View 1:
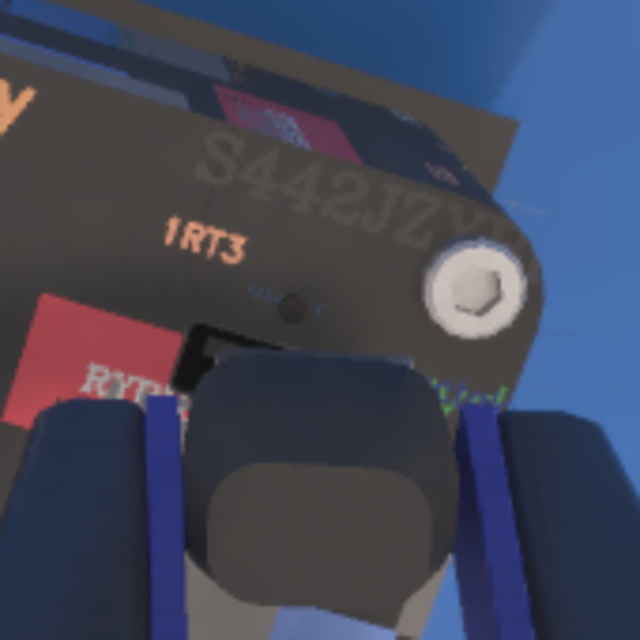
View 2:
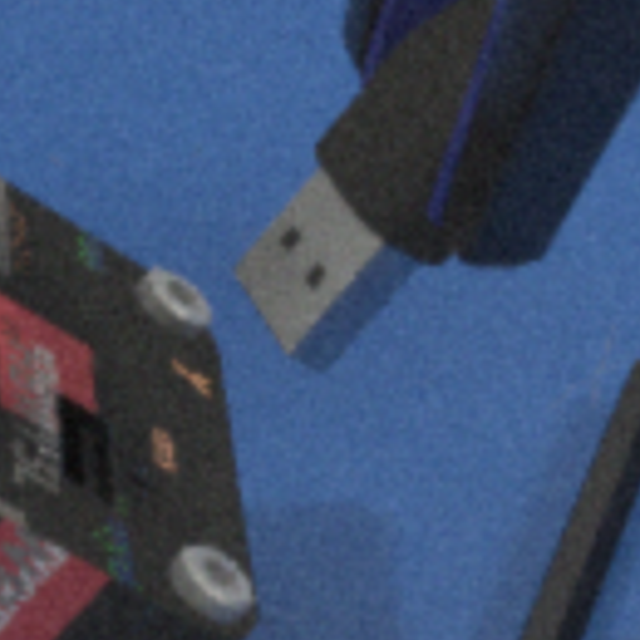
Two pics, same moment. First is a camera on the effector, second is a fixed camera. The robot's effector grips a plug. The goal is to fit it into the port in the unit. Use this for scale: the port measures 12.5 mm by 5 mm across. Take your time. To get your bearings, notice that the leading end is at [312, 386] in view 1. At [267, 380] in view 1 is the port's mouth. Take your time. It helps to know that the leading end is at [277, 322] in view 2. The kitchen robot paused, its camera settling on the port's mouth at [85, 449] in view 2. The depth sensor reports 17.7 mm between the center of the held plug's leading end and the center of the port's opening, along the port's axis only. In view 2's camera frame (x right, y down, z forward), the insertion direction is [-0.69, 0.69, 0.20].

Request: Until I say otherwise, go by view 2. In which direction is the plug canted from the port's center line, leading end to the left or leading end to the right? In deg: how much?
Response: Right, 2°

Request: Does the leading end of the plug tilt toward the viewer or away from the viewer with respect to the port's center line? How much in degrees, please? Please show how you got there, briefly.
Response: If it were straight, the plug would be seen about 69° from end-on
It's seen about 75° from end-on
Its back end leans 75 - 69 = 6° away from the viewer, so its leading end points toward the viewer
=> Toward, 6°

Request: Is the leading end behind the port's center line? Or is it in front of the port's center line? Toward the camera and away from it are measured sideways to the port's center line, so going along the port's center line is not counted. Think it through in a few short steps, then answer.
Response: View 2: leading end at [277, 322], port at [85, 449]
View 1: leading end at [312, 386], port at [267, 380]
Let g be the gap along the axis, d the offset away from view 2's camera, and s the offset to the right in view 2
s ≈ 4.2 mm
In view 2 it looks 17.0 mm out along the axis: 0.91 g + 0.41 d = 17.0
In view 1 it looks 1.2 mm out along the axis: 0.29 g - 0.82 d - 0.49 s = 1.2
Solving: g = 17.7 mm, d = 2.3 mm
=> Behind

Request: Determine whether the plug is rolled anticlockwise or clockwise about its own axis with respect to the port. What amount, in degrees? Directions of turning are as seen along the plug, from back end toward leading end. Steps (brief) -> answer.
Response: Across its leading end, its midline runs from [256, 311] to [298, 332]
Matched to the port, that would run from [254, 307] to [300, 336]
So it's rolled about 16° anticlockwise
=> Anticlockwise, 16°
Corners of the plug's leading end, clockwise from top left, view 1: [216, 345], [413, 355], [408, 427], [212, 416]
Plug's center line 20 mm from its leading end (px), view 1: [316, 477]
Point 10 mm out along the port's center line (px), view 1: [281, 422]
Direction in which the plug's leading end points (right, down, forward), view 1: [0.08, -0.27, 0.96]
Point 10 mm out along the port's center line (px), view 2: [166, 361]
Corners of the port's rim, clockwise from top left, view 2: [56, 391], [107, 422], [116, 508], [62, 477]
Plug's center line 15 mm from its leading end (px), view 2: [399, 180]
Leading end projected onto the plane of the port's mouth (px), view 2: [135, 476]
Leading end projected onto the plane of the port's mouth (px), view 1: [285, 314]

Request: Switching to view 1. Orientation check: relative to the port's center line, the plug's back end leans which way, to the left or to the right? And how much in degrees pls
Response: Left, 4°
